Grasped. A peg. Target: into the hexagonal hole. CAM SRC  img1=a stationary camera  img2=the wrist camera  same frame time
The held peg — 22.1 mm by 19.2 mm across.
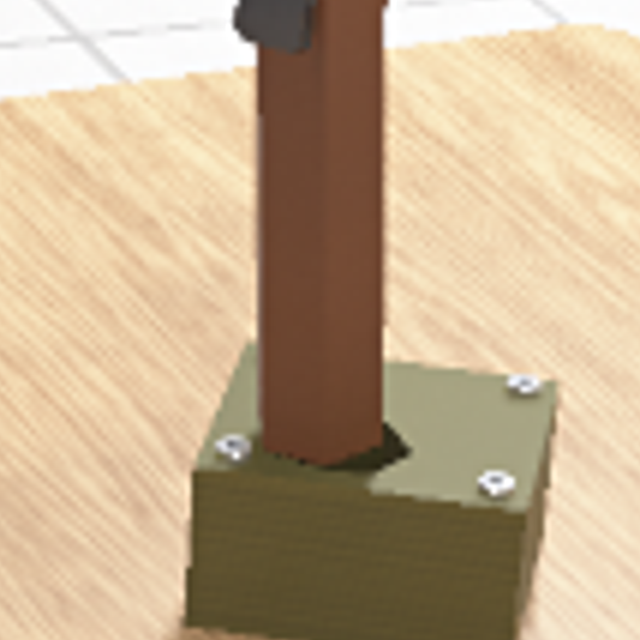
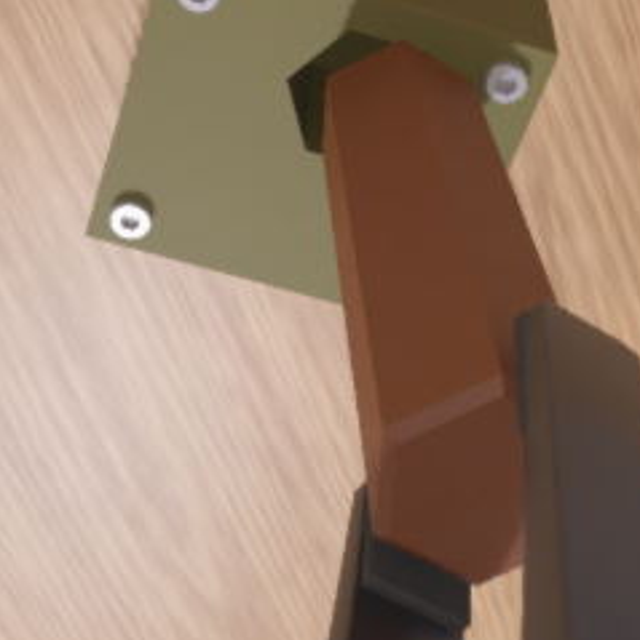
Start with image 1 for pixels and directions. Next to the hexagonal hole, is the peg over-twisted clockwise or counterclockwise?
clockwise
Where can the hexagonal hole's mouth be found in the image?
(344, 443)
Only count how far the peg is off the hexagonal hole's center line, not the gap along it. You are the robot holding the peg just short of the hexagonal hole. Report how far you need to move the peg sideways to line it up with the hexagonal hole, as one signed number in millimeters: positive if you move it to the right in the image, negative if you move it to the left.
+4 mm
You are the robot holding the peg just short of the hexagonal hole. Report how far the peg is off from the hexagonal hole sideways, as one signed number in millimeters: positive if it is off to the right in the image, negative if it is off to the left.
-4 mm
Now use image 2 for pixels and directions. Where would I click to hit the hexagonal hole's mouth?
(366, 102)
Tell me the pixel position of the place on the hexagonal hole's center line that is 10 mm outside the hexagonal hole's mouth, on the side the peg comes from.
(365, 140)
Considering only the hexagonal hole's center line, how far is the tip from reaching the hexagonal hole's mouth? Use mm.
1 mm
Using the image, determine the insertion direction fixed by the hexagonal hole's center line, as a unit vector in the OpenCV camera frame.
[0.00, -0.53, 0.85]
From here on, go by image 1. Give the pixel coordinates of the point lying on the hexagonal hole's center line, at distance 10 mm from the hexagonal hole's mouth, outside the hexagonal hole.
(348, 386)
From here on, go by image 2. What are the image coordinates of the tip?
(395, 114)
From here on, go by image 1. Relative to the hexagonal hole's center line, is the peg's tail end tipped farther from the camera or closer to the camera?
closer
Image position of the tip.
(319, 433)
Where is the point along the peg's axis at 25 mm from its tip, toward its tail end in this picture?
(319, 298)
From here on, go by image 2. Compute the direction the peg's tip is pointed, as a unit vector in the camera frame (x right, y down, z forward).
[-0.09, -0.43, 0.90]
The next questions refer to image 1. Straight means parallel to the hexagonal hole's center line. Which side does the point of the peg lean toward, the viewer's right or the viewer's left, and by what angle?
The viewer's right, 4°
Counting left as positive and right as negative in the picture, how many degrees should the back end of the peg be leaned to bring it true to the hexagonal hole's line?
-4°
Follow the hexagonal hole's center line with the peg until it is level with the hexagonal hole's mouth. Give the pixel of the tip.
(319, 441)
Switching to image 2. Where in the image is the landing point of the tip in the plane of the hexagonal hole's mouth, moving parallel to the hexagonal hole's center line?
(395, 108)
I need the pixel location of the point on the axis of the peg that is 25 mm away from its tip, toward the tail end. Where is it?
(416, 194)
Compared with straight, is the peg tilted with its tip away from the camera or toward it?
It's tilted with its tip away from the camera.
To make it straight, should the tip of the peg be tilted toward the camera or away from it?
The tip should be tilted 7° toward the camera.
